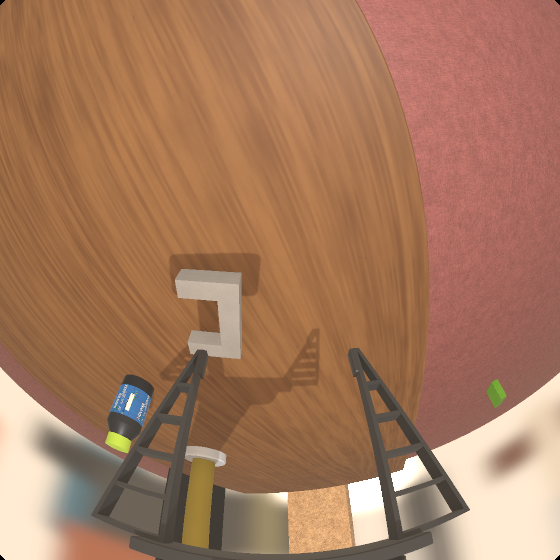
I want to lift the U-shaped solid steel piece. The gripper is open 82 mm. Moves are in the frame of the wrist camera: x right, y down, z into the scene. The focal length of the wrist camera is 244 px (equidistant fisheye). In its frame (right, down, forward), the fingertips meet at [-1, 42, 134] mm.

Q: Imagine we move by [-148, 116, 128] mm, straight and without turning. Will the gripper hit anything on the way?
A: Yes

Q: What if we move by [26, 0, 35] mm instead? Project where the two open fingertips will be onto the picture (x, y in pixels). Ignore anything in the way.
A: [257, 340] and [368, 336]

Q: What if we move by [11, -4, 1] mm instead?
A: [226, 347] and [365, 343]

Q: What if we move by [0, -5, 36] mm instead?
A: [221, 333] and [335, 331]
